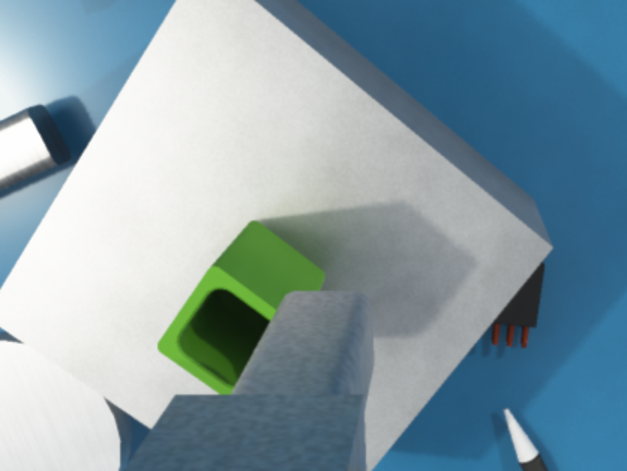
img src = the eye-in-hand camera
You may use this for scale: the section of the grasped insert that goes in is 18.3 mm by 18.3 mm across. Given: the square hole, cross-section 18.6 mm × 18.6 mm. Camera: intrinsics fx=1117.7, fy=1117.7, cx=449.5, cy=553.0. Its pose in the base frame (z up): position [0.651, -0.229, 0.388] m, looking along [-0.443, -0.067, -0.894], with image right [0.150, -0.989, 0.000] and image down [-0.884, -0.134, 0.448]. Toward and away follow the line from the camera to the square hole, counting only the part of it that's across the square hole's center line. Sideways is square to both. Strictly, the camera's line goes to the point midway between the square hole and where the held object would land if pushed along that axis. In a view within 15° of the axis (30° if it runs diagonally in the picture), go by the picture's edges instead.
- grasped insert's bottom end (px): (327, 336)
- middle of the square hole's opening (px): (228, 339)
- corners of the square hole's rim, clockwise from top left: (216, 282), (285, 332), (240, 393), (172, 346)
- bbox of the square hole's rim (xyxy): [172, 282, 285, 393]
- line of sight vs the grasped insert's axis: 17 degrees
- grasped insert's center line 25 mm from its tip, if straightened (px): (314, 374)
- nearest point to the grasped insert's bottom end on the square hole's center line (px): (202, 381)
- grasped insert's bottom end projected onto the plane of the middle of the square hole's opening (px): (341, 298)

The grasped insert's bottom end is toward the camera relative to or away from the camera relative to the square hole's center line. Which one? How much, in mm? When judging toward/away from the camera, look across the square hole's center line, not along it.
toward, 21.1 mm

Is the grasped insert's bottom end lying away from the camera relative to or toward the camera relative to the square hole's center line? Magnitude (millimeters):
toward, 21.1 mm

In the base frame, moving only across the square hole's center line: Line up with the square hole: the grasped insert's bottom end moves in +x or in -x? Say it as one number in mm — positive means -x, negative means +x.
13.2

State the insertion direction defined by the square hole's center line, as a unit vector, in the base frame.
[0.00, 0.00, -1.00]

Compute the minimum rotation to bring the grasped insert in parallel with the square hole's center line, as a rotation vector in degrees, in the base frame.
[0, 0, 0]

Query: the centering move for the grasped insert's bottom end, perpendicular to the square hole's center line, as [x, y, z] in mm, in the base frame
[-13.2, 24.5, 0.0]

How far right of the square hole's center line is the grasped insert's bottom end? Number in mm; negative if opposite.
18.2

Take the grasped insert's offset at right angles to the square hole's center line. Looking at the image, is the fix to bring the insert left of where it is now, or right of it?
The fix is to bring it left.

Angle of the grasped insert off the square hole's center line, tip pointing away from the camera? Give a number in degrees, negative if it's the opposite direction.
0
